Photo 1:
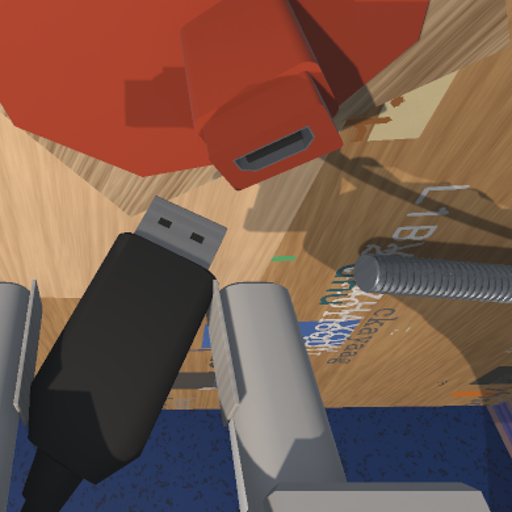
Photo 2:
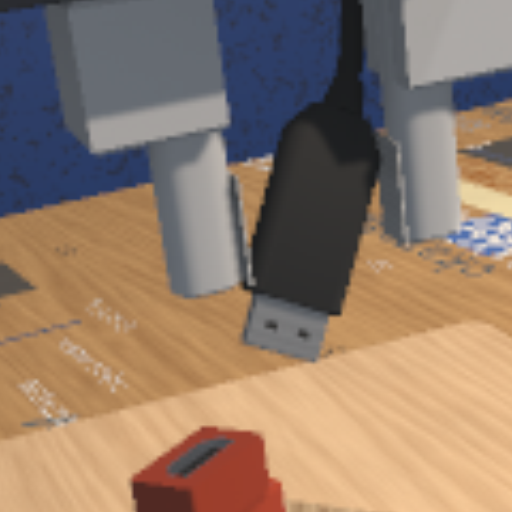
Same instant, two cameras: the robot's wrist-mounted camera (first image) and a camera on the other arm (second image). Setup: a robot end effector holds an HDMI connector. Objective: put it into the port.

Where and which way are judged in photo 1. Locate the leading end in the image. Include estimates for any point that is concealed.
(190,216)

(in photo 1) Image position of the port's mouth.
(274,152)

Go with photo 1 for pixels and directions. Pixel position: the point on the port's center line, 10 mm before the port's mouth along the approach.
(286,190)

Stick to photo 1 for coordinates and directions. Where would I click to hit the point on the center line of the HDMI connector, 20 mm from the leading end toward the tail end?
(138,313)

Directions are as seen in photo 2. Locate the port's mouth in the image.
(197,456)

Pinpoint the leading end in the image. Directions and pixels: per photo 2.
(276,352)

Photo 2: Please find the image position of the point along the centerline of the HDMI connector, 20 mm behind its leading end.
(306,242)

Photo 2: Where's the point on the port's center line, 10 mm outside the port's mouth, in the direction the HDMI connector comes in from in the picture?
(188,403)

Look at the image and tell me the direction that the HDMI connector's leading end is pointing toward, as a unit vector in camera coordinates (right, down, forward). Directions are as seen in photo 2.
[-0.25, 0.97, -0.05]

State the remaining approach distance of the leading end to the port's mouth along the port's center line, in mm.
13.9 mm

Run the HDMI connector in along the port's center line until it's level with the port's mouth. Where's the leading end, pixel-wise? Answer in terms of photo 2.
(287,425)

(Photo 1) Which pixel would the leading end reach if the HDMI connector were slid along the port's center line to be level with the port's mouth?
(183,160)

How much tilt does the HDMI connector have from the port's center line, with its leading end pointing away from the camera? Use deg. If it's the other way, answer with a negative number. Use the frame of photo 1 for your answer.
-3

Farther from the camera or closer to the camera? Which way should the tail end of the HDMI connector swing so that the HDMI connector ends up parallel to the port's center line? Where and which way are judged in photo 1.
Closer

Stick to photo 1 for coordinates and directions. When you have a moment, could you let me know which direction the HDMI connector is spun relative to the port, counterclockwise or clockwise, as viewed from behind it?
Clockwise

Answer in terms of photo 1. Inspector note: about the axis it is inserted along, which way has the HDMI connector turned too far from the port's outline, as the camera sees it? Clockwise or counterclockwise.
clockwise

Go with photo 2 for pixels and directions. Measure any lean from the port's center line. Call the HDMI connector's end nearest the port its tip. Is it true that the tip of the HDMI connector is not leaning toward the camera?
No

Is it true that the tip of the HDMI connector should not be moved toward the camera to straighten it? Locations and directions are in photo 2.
Yes

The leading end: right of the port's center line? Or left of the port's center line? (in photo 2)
Right

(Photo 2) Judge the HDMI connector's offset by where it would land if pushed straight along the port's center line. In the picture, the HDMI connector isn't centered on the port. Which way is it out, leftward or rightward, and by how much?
Rightward, 16.3 mm

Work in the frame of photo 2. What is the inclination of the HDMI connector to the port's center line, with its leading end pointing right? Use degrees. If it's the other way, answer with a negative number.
-24

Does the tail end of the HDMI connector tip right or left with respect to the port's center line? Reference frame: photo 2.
Right
